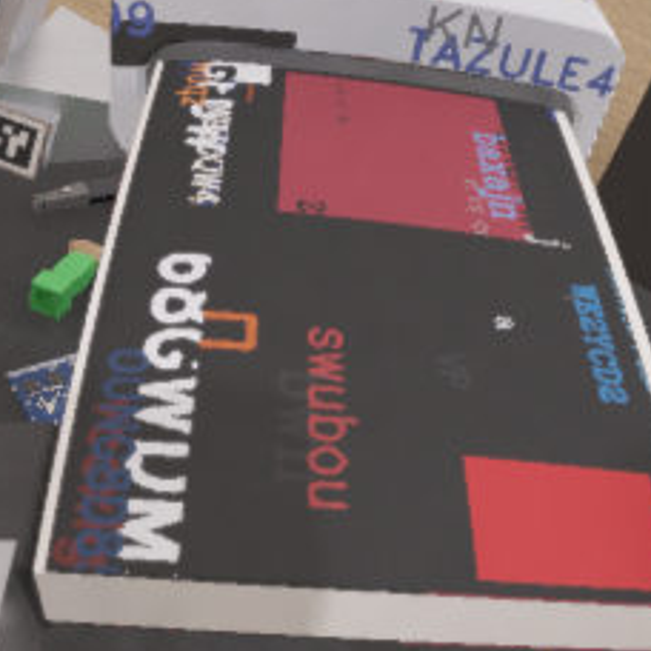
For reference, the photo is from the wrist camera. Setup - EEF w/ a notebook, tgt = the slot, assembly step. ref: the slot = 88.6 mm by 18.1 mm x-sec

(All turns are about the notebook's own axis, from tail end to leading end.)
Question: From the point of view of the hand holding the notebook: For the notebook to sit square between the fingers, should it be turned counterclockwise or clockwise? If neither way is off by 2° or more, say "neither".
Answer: Counterclockwise

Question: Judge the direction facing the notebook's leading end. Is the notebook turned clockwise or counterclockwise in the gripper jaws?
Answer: Counterclockwise

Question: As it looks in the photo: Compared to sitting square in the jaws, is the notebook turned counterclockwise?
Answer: No
